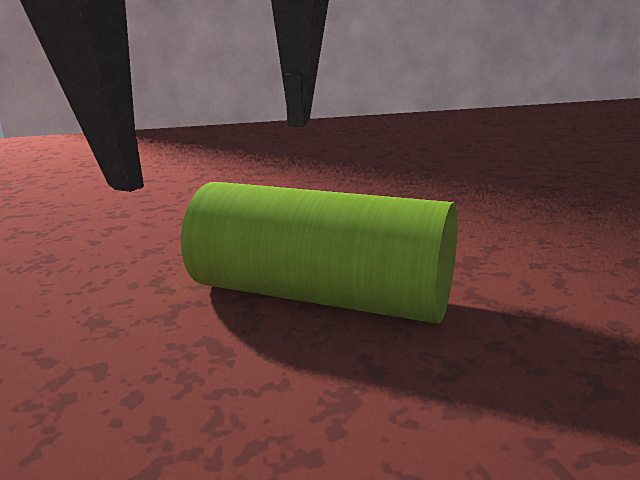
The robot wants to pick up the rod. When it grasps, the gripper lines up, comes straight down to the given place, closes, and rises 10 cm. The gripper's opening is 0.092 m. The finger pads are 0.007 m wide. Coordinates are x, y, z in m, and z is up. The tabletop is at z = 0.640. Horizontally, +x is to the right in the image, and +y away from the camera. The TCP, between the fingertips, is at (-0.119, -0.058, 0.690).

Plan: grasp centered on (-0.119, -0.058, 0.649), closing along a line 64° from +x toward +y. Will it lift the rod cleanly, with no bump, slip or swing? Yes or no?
Yes
